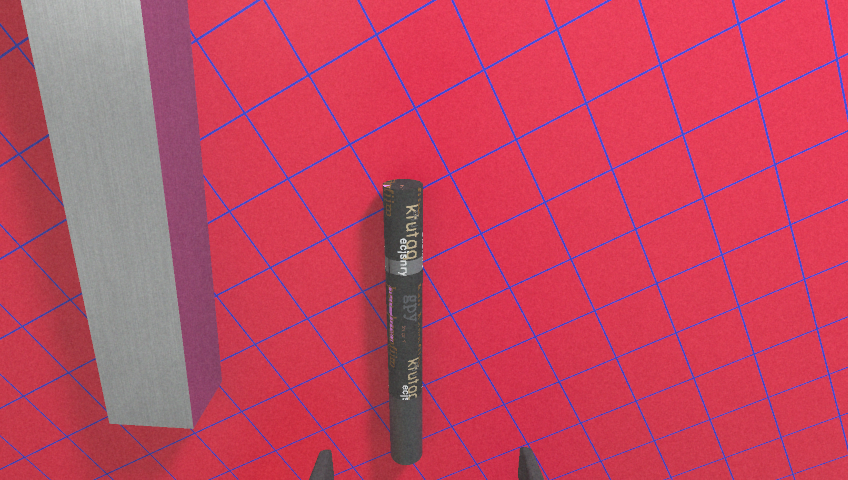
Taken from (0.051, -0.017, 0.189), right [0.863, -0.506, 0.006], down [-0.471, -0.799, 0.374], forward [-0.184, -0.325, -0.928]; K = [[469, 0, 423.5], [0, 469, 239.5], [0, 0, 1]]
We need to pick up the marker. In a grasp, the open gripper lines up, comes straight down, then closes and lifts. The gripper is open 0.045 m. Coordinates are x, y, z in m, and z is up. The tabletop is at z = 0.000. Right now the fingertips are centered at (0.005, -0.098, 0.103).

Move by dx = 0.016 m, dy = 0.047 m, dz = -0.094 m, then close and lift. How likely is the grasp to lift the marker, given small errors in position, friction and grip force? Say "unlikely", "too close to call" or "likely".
too close to call
